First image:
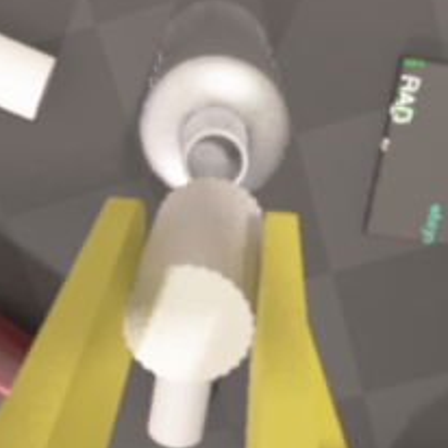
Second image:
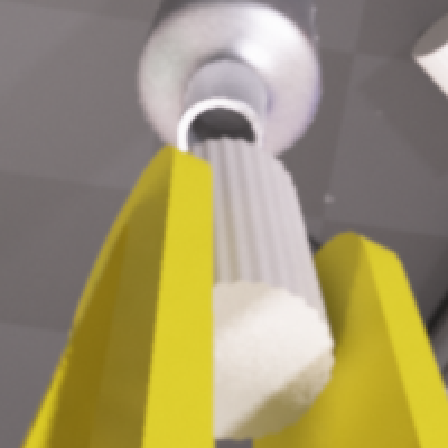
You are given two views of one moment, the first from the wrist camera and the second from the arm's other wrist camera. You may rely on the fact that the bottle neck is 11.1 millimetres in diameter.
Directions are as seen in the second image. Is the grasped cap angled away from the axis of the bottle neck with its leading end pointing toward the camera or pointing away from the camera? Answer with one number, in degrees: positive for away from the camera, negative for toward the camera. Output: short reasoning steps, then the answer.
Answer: Leading end at x=223, y=204
20 mm back along its center line: x=234, y=308
If it were straight, that would be at x=211, y=309
The difference has a component of 2.7 px toward the camera
At about 9.71 px/mm, that's 2.7 / 9.71 = 0.3 mm
Its back end leans asin(0.3 / 20) = 1° that way, so its leading end points away from the camera
So: 1

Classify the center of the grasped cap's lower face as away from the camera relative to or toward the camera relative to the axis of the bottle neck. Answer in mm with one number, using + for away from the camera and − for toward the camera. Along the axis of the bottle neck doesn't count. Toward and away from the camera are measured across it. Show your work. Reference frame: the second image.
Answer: The second image: leading end at x=223, y=204, bottle neck at x=220, y=138
The first image: leading end at x=210, y=228, bottle neck at x=214, y=162
Let g be the gap along the axis, d the offset away from the second image's camera, and s the offset to the right in the second image
s ≈ 1.4 mm
In the second image it looks 6.9 mm out along the axis: 0.41 g + 0.91 d - 0.01 s = 6.9
In the first image it looks 9.2 mm out along the axis: 0.29 g - 0.91 d + 0.28 s = 9.2
Solving: g = 22.5 mm, d = -2.5 mm
So: -2.5
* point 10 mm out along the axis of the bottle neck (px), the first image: x=214, y=181
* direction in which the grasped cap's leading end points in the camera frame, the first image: [0.09, -0.47, 0.88]
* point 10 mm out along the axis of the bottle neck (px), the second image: x=215, y=172
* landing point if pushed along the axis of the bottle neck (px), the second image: x=233, y=121
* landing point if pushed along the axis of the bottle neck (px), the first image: x=211, y=179

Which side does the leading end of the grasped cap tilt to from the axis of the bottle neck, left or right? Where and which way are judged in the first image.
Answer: right
